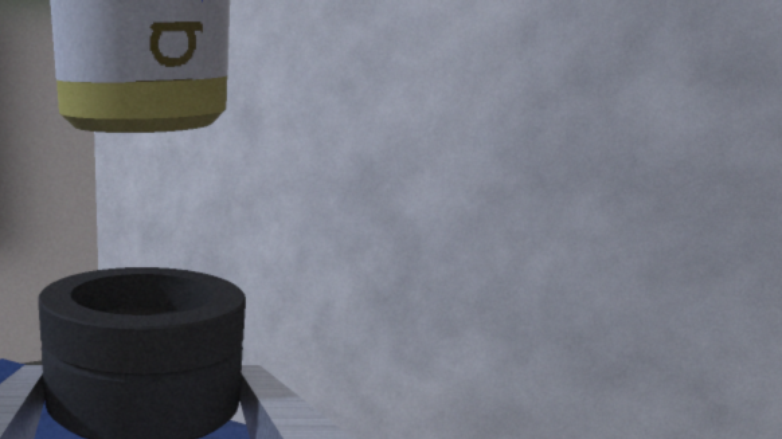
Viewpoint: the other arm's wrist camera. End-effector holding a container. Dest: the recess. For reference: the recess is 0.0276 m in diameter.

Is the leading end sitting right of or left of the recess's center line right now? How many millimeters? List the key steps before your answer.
Leading end at (143, 124), recess at (142, 292)
Gap along the axis ≈ 31.6 mm
Pushed straight in, it lands at (143, 325)
Its miss has a component of 1.0 px right
Scale that way ≈ 5.54 px/mm
Offset = 1.0 / 5.54 = 0.2 mm
=> Right, 0.2 mm
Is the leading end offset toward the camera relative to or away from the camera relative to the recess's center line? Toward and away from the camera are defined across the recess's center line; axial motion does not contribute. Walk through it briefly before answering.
Leading end at (143, 124), recess at (142, 292)
Gap along the axis ≈ 31.6 mm
Pushed straight in, it lands at (143, 325)
Its miss has a component of 32.4 px toward the camera
Scale that way ≈ 1.71 px/mm
Offset = 32.4 / 1.71 = 18.9 mm
=> Toward
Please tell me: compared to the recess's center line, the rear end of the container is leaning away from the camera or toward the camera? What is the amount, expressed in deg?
Toward, 3°
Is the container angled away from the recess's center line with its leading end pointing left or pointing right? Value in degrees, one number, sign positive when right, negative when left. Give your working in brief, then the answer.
Leading end at (143, 124)
10 mm back along its center line: (141, 49)
If it were straight, that would be at (142, 49)
The difference has a component of 1.6 px left
At about 7.03 px/mm, that's 1.6 / 7.03 = 0.2 mm
Its rear end leans asin(0.2 / 10) = 1° that way, so its leading end points right
=> +1
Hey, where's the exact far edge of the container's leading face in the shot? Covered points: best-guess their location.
(142, 116)
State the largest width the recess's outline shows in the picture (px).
143 px
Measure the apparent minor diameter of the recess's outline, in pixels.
41 px
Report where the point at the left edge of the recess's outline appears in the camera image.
(70, 292)
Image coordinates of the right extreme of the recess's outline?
(213, 292)
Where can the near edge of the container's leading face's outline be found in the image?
(143, 132)
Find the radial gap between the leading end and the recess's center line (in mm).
19.0 mm
